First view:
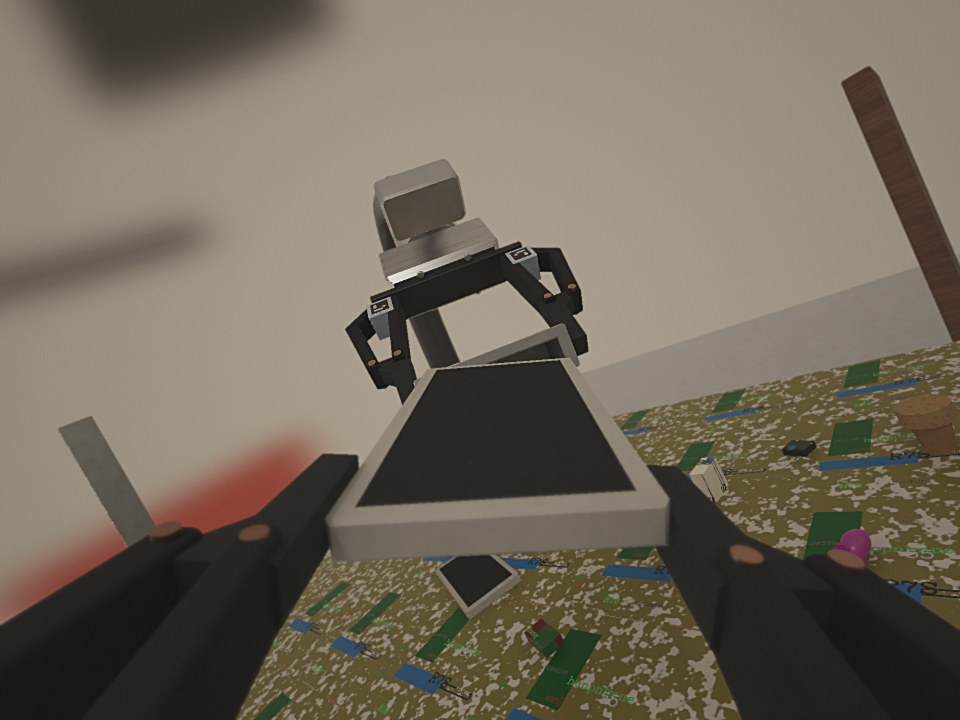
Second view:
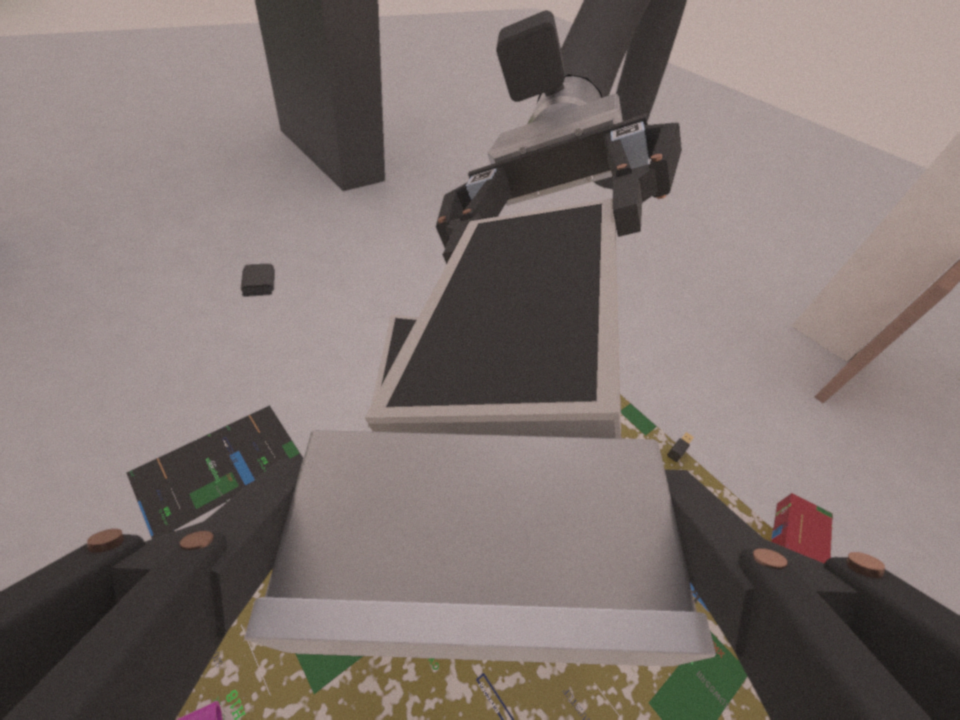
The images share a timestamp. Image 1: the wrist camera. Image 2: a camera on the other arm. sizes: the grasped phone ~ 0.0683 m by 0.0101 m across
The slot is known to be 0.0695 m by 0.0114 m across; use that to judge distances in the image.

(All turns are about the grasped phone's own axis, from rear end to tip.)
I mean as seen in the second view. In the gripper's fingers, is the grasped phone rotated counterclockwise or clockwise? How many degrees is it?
6 deg clockwise

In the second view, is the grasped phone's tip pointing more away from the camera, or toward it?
Toward

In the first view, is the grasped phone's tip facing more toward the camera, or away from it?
Away
